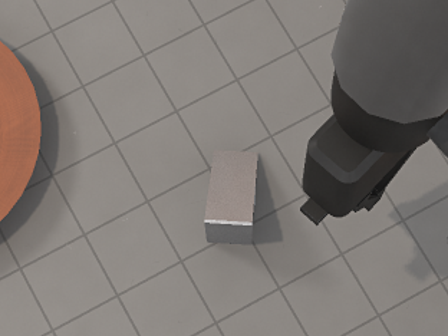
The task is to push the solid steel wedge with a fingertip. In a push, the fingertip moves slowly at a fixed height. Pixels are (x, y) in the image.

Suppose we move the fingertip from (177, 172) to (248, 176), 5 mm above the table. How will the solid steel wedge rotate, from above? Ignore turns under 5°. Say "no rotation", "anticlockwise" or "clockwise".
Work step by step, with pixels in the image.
In the image, it goes mostly right.
The center of mass is at (231, 203). Projected to the push's height, it's at (231, 208).
The push's line passes above the center of mass.
Pushing right, above the center of mass, turns it clockwise.
Answer: clockwise
